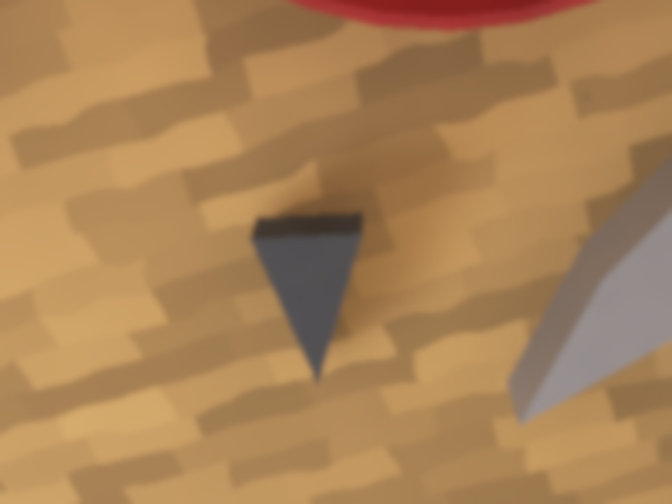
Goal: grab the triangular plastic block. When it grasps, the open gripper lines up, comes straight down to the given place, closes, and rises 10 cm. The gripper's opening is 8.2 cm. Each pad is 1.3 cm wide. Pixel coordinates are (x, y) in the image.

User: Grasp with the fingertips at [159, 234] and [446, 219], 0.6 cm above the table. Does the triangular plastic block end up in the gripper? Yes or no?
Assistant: Yes
